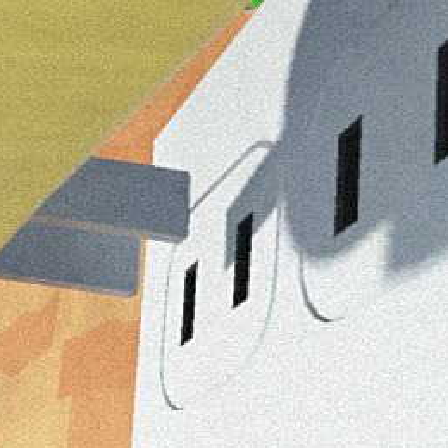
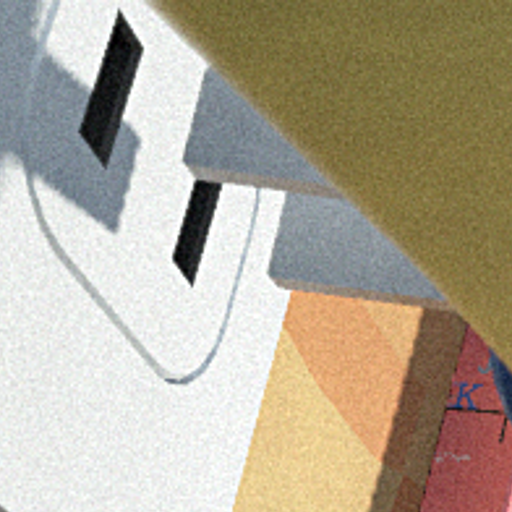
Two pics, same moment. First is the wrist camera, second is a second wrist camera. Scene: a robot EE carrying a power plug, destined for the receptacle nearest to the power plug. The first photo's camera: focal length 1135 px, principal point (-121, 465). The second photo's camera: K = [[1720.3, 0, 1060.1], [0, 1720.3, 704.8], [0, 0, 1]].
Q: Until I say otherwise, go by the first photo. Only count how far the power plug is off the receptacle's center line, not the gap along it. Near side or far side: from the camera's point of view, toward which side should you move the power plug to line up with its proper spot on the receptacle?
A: Far side
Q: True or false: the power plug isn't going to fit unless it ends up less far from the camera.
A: False
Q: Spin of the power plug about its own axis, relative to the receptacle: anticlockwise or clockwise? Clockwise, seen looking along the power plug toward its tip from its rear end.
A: anticlockwise
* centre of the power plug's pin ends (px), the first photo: (162, 239)
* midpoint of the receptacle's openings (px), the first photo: (214, 283)
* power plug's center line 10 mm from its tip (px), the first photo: (57, 223)
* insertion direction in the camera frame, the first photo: [0.99, 0.13, 0.09]
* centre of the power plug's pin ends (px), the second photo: (239, 181)
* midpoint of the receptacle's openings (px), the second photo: (158, 157)
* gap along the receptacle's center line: 6.3 mm
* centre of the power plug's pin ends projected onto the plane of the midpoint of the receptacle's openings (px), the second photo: (128, 165)
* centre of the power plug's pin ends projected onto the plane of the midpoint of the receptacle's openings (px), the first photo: (227, 249)
